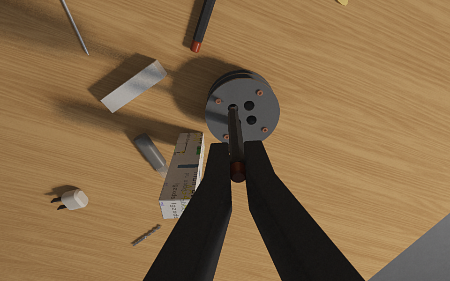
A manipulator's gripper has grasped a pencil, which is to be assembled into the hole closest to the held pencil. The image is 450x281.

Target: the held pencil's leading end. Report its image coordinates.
(232, 107)
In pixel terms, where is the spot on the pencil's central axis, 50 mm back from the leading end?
(234, 137)
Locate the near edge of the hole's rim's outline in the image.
(232, 103)
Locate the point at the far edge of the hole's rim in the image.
(233, 113)
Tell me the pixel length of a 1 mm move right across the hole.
1.1
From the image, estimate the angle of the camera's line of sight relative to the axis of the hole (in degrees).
23.5°
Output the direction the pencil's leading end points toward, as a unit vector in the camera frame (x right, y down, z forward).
[-0.01, -0.51, 0.86]
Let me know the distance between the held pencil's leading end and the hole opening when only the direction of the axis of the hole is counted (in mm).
6.5 mm
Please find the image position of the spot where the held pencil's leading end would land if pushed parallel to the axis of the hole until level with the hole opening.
(232, 104)
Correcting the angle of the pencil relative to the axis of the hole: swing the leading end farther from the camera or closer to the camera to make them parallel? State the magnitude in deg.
0.0°
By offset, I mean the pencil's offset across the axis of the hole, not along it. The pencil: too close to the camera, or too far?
Too close
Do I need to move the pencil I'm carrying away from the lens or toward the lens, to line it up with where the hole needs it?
I need to move it away from the lens.
